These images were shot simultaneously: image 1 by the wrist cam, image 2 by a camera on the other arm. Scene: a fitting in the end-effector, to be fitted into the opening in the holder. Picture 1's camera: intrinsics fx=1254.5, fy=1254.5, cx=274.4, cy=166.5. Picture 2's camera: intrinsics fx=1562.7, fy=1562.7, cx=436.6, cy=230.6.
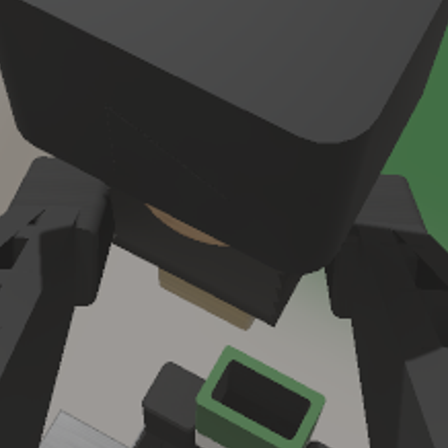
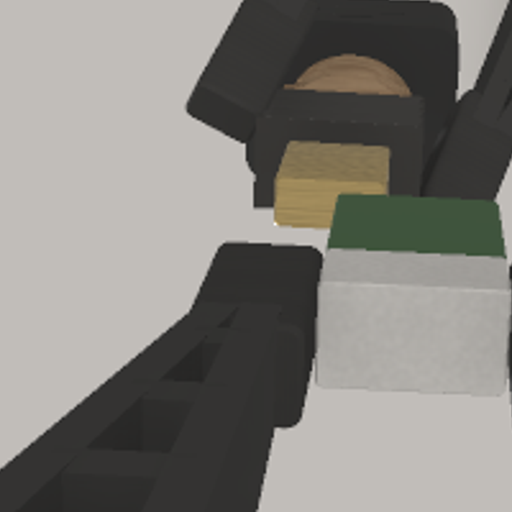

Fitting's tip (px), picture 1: (213, 289)
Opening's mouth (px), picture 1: (261, 399)
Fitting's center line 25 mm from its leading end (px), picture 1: (217, 219)
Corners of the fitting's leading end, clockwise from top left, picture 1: (182, 248), (267, 292), (245, 331), (160, 286)
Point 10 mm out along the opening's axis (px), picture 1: (264, 382)
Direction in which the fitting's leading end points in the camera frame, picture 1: [-0.06, 0.42, 0.91]
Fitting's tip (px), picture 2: (329, 205)
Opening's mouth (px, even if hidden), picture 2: (415, 242)
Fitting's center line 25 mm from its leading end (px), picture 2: (340, 155)
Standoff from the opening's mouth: 0.0257 m
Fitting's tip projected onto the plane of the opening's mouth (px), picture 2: (315, 271)
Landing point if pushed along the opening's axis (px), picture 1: (211, 344)
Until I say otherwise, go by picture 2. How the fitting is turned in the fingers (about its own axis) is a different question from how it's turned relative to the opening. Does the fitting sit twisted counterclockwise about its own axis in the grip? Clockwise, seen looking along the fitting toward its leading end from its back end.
No
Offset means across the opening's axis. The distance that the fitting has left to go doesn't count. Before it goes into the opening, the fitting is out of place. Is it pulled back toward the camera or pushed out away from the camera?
Pushed out
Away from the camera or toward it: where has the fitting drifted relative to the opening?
Away from it
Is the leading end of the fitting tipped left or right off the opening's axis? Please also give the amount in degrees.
0.0°
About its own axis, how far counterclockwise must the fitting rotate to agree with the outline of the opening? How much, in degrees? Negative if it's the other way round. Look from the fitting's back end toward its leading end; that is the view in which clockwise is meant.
-0.4
